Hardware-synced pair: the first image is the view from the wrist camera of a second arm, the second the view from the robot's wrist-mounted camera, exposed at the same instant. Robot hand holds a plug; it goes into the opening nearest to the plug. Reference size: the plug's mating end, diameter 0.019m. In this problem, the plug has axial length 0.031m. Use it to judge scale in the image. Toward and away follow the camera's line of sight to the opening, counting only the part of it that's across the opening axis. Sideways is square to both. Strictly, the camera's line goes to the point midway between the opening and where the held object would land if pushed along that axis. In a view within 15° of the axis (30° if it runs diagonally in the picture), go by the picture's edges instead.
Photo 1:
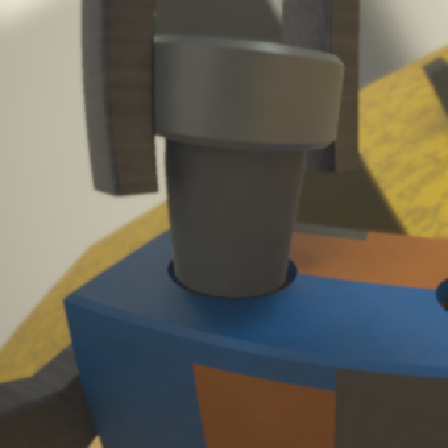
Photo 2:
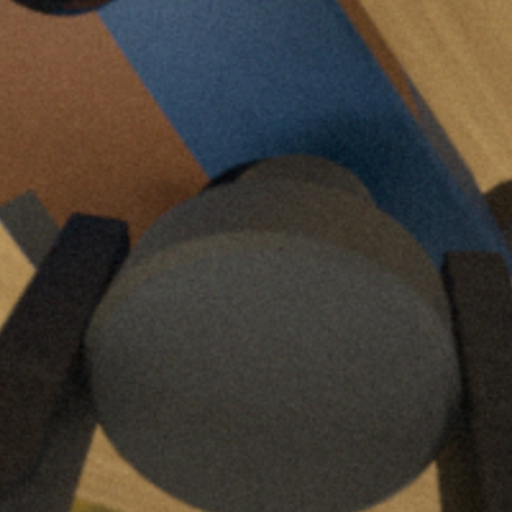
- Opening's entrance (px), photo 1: (232, 267)
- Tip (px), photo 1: (230, 272)
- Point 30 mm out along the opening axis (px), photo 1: (238, 61)
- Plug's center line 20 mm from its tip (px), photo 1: (236, 131)
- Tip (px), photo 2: (299, 226)
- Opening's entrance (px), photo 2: (278, 245)
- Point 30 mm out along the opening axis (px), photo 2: (258, 414)
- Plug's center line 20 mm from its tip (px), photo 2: (281, 325)
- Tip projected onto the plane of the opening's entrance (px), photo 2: (299, 223)
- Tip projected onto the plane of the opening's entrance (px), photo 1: (230, 277)

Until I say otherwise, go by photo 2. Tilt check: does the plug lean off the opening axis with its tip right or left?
Right

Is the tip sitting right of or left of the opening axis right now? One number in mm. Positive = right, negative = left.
+2.0

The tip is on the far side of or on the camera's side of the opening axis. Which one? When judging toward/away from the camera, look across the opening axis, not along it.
Camera's side

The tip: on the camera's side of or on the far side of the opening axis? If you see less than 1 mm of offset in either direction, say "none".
Camera's side

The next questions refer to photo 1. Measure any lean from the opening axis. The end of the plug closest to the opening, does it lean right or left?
It leans left.
